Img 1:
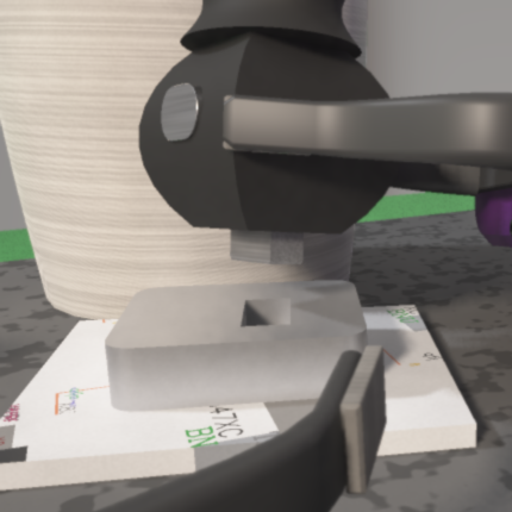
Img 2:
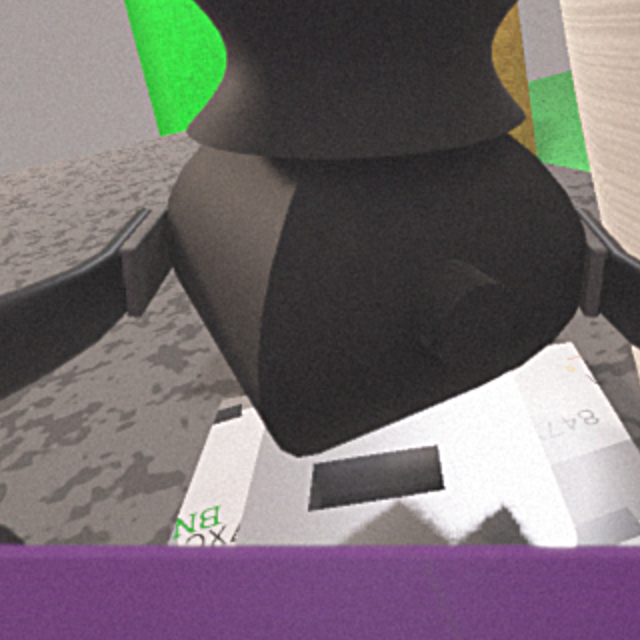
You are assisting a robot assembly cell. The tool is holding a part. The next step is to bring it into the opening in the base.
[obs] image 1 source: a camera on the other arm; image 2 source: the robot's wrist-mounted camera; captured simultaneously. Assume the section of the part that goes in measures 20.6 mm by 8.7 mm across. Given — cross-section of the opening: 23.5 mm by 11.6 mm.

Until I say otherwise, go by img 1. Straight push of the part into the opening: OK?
Not yet. Tilt the part's upper end 4° left and 10° towards the camera, pivoting on its tip. Turn it 30° clockwise, as seen from its upper end. Then guide it straight in.
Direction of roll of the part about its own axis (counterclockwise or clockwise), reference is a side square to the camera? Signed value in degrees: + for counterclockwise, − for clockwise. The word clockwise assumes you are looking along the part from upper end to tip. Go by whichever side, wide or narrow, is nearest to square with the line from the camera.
+28
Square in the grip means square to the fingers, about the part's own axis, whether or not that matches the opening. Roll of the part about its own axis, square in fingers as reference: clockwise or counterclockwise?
counterclockwise
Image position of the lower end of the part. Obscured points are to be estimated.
(265, 262)
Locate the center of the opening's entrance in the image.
(266, 311)
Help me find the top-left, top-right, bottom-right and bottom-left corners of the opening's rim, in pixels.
(245, 300), (290, 298), (290, 324), (240, 326)
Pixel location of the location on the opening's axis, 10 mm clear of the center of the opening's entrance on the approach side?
(264, 273)
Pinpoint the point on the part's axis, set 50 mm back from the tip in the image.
(271, 58)
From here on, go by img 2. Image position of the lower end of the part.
(363, 414)
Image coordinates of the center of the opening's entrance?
(376, 476)
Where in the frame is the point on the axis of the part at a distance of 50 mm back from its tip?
(363, 130)
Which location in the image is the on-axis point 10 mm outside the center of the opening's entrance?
(365, 427)
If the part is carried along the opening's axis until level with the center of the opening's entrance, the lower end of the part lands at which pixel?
(377, 477)
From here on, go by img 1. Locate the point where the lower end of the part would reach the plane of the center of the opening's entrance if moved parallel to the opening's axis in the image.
(268, 311)
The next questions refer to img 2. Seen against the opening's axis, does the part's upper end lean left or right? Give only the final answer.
right
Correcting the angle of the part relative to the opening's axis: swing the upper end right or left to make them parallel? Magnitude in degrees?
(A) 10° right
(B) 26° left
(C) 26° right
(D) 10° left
D
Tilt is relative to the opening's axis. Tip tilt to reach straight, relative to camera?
6° toward the camera.
